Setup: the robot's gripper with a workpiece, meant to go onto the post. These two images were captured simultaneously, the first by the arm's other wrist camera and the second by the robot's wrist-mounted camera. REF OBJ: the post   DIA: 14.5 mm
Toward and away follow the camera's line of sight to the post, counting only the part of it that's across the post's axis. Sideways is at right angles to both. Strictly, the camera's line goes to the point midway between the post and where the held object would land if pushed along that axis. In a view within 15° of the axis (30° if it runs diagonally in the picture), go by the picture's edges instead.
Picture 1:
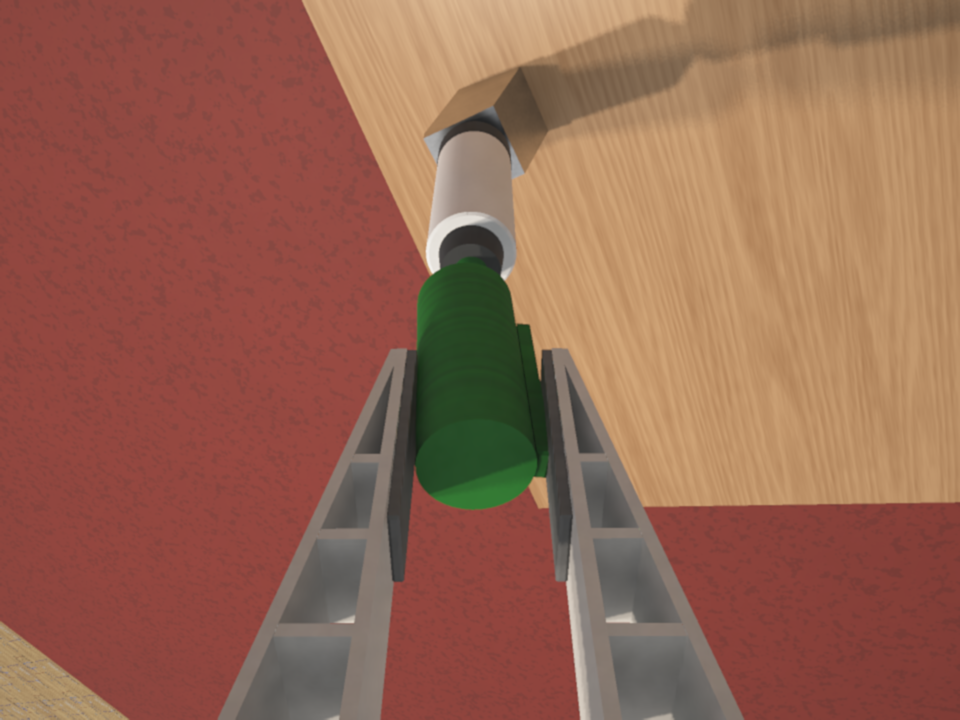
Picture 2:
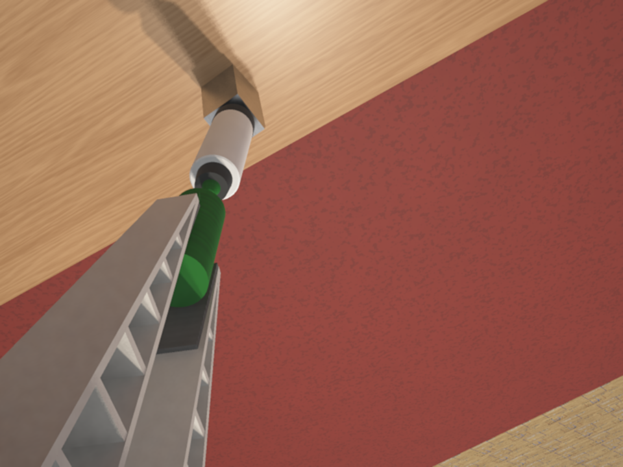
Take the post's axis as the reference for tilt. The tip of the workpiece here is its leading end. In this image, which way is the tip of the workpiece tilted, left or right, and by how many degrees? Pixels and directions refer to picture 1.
Left, 3 degrees
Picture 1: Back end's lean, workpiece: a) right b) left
a
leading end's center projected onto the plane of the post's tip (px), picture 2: (205,196)
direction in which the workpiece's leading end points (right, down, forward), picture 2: [-0.03, -0.46, 0.89]
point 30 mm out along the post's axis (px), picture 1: (467,362)
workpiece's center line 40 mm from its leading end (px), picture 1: (474,436)
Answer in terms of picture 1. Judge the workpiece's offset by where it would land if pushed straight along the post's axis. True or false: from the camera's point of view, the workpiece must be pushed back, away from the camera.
True
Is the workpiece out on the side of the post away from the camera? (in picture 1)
No
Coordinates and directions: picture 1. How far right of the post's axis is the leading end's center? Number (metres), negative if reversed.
-0.001
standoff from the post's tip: 0.011 m
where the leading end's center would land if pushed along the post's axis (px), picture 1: (465,276)
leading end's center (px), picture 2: (199,211)
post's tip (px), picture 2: (208,194)
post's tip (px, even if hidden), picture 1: (470,283)
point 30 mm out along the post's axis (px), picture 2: (194,235)
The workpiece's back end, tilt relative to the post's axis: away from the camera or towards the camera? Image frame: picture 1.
away
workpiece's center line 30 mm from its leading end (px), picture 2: (185,251)
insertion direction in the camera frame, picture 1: [0.01, -0.55, 0.84]
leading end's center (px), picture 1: (464,303)
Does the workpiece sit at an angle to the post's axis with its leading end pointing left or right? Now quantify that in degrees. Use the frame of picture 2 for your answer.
left, 1°
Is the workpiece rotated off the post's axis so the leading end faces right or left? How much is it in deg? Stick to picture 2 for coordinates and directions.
left, 1°
